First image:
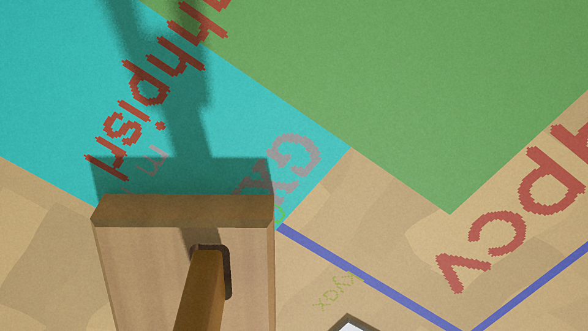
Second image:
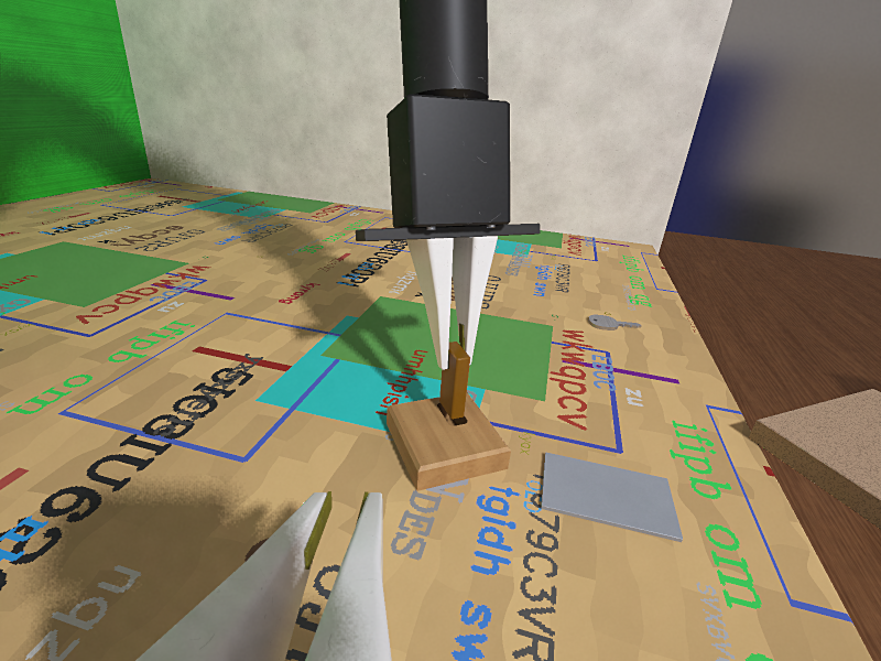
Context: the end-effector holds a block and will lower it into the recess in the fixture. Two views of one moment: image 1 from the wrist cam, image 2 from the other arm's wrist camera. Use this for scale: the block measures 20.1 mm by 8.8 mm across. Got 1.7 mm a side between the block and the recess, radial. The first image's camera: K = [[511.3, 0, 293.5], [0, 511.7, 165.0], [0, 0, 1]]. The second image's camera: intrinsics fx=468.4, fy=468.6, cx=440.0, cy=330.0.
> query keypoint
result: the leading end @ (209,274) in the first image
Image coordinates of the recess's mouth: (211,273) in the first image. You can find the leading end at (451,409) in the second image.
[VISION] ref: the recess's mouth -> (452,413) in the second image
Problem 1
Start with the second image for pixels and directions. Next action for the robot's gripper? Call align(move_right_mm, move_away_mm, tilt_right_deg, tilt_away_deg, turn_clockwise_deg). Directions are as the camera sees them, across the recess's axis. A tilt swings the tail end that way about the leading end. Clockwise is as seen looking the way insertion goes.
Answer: align(0.7, -1.2, 0, 0, 0)
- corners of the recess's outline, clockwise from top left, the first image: (188,243), (228,243), (232,300), (195,300)
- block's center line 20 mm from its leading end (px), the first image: (199,323)
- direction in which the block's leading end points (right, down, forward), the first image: [0.00, -0.50, 0.87]
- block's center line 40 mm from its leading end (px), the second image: (456,351)
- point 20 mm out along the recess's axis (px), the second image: (454,385)
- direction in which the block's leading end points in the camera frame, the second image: [-0.07, 0.89, 0.45]
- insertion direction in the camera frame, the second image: [-0.07, 0.89, 0.45]
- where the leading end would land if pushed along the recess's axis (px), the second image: (451,411)
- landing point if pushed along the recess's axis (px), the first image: (210,269)
